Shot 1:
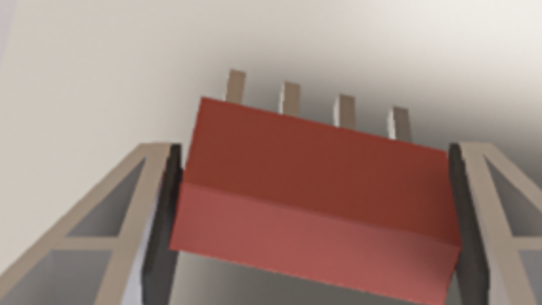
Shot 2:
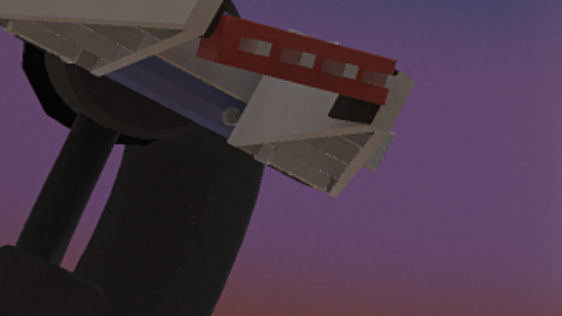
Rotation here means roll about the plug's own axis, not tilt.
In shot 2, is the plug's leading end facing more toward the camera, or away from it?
toward
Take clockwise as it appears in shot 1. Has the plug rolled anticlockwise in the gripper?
no
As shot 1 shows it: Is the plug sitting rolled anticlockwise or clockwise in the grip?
clockwise
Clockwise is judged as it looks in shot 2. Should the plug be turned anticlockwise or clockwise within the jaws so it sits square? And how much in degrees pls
14° clockwise
